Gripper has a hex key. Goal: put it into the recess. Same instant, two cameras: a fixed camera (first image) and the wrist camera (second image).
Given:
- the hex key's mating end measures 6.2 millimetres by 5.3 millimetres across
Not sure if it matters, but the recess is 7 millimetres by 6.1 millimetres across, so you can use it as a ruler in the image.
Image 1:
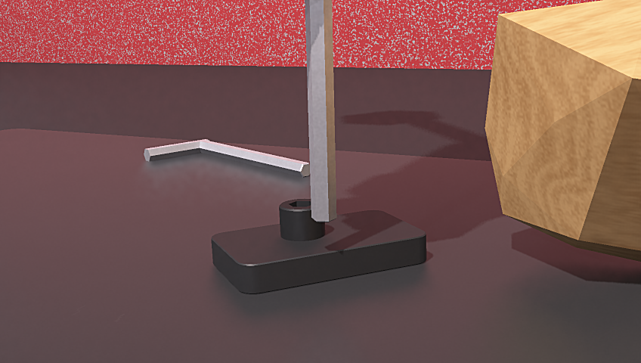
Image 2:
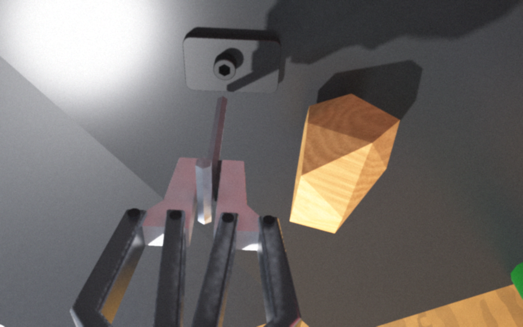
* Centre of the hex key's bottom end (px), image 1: (324, 219)
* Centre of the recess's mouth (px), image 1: (301, 203)
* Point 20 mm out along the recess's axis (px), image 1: (297, 128)
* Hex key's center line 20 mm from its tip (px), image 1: (321, 138)
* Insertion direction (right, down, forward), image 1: [0.04, 0.97, 0.22]
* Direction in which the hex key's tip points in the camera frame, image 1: [0.03, 0.96, 0.29]
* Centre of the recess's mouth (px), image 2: (224, 70)
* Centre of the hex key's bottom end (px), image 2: (222, 100)
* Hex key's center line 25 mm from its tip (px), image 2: (218, 128)
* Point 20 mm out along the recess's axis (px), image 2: (221, 88)
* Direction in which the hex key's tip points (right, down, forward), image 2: [0.02, -0.68, 0.73]
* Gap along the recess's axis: 0 mm
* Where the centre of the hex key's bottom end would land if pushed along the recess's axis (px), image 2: (222, 100)
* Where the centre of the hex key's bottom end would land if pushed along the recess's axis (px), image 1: (324, 220)
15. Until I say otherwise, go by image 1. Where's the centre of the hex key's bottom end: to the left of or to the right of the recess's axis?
Right
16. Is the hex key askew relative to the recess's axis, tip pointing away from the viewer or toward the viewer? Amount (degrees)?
4° away
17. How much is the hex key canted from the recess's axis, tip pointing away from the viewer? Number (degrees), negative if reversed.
4
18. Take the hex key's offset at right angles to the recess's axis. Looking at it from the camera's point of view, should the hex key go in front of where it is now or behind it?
behind
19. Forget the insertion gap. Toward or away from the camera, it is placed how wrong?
Too much toward the camera
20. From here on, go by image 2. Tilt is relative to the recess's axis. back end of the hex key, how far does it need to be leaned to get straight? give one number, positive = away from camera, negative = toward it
-4°
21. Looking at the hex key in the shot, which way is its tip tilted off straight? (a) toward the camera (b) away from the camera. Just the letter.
a
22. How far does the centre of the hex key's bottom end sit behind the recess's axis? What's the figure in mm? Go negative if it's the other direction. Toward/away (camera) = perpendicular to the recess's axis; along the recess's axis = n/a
18
